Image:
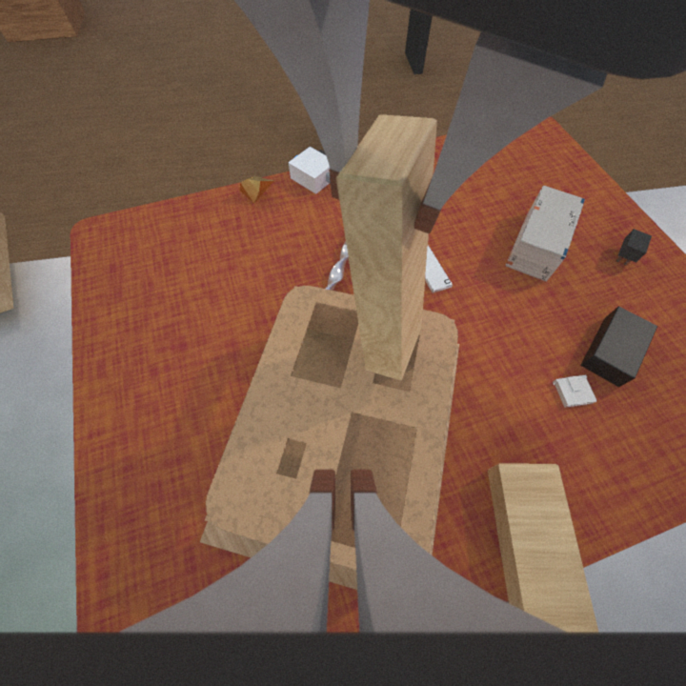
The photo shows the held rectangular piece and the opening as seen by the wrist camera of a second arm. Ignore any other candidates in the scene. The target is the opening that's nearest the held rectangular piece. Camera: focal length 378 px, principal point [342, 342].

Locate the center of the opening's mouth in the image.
[397, 358]

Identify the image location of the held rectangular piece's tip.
[394, 349]

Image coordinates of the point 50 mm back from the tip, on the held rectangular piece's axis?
[392, 297]

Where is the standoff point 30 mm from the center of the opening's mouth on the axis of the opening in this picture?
[403, 337]

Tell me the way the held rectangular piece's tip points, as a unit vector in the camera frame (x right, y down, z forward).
[0.13, 0.56, 0.82]

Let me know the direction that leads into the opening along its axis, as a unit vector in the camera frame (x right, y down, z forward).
[0.00, 0.46, 0.89]

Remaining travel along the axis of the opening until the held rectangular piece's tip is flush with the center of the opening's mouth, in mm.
14.2 mm

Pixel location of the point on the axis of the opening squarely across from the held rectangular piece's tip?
[399, 348]

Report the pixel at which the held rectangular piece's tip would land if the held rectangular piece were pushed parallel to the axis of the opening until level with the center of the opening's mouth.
[391, 358]

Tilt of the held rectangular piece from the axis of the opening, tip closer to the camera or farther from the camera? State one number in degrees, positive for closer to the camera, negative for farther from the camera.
4

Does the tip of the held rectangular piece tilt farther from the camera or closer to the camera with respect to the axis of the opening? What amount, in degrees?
closer, 4 degrees

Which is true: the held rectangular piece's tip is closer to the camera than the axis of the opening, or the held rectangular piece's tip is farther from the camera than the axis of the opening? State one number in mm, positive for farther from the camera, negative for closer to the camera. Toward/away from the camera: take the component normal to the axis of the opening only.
-1.3

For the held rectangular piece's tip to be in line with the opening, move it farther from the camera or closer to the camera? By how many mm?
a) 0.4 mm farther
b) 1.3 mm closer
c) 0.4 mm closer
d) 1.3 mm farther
d

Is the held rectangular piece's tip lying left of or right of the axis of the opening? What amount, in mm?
left, 3.2 mm

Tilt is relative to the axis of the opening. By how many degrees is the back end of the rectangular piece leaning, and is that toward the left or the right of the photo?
9°, toward the left.

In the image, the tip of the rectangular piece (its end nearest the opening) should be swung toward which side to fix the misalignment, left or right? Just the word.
left

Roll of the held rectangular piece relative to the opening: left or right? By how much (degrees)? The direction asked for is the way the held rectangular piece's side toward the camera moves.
left, 8 degrees

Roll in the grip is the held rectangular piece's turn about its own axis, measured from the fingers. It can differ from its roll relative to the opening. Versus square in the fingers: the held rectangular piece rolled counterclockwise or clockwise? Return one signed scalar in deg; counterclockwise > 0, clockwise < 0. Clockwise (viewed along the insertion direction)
-1

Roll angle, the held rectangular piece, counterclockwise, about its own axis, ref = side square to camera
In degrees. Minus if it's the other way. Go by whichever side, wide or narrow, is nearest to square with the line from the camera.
-20
